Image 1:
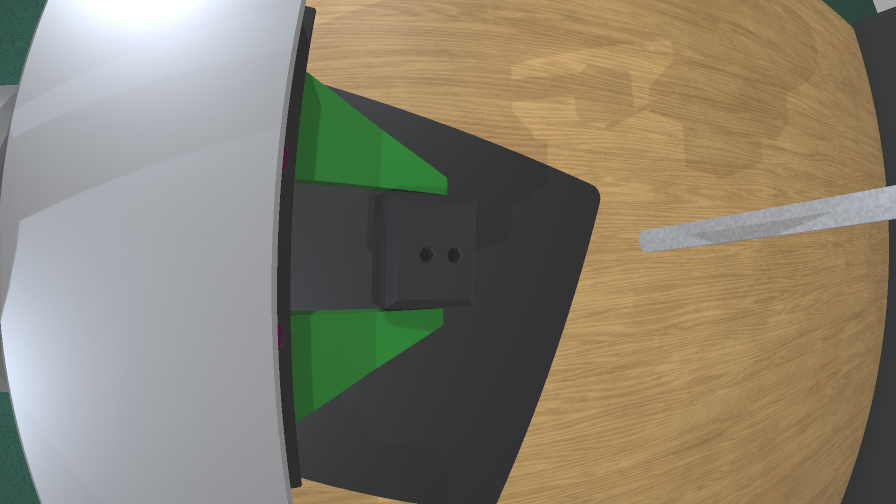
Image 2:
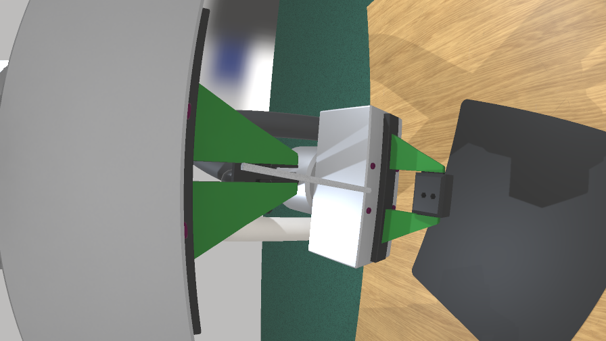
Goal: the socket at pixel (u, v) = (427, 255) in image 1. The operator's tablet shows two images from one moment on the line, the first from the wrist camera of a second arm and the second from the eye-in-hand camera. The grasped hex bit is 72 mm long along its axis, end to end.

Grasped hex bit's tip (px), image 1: [644, 241]
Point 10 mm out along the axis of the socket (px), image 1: [443, 255]
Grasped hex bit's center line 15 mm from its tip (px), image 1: [752, 225]
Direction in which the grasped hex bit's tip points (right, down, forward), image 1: [-0.43, 0.09, 0.90]
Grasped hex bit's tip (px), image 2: [369, 190]
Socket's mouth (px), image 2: [423, 195]
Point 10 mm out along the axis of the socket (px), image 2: [416, 195]
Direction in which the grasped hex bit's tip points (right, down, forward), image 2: [0.81, 0.17, 0.56]
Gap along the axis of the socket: 63 mm
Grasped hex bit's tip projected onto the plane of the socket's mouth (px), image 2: [427, 191]
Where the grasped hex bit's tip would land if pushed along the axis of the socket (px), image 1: [438, 244]
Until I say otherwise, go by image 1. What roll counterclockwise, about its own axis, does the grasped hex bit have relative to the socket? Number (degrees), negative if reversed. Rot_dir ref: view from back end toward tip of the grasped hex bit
3
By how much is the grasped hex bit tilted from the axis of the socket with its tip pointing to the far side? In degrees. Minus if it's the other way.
0
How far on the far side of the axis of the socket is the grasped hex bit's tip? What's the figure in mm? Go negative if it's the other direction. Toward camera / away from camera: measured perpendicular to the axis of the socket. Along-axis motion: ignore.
3
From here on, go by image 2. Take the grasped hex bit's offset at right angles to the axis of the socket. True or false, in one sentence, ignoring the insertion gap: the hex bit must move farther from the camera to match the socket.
True, it must move farther from the camera.
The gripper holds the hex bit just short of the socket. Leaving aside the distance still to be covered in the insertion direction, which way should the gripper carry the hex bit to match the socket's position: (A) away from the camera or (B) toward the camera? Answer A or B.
A
